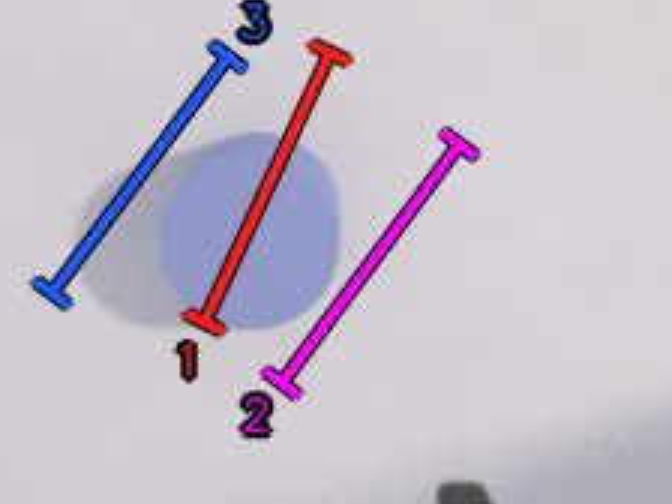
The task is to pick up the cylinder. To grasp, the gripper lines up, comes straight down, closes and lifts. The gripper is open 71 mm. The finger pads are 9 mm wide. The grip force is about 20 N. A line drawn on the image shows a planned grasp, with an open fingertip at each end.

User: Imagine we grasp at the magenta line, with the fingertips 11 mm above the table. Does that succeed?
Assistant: No.
